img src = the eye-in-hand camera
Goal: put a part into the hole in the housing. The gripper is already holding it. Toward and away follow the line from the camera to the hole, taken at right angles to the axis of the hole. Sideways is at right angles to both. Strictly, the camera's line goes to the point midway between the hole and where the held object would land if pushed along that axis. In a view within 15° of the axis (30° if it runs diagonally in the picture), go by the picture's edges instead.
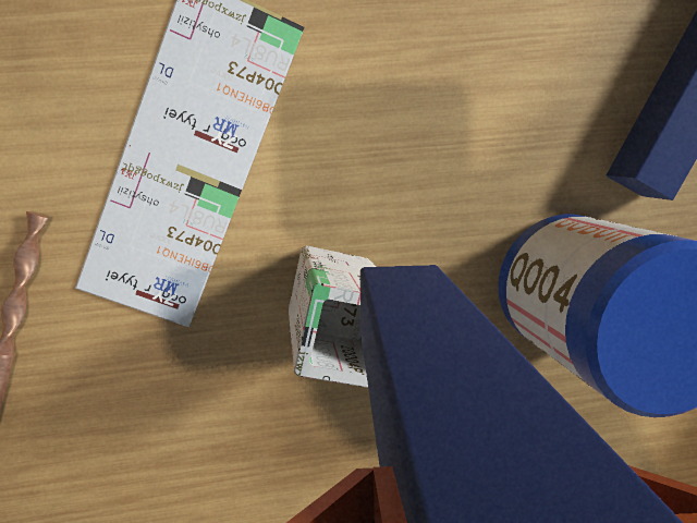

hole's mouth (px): x=351, y=338
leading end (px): x=399, y=304
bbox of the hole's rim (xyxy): [308, 298, 393, 376]
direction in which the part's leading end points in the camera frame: [-0.02, -0.18, 0.98]
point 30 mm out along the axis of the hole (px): x=370, y=386
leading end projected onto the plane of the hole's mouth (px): x=383, y=284

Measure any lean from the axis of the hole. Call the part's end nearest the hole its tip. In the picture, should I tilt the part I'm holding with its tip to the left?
Yes

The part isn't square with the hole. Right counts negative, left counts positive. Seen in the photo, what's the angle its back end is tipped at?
4.9°

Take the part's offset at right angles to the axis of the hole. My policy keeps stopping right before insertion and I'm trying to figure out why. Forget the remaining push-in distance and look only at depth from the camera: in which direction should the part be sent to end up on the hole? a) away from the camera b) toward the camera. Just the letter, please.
a

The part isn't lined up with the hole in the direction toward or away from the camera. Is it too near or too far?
Too near

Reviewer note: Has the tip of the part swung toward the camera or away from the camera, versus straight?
The tip has swung 4.0° away from the camera.

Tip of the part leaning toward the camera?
No

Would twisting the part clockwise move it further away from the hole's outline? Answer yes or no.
No
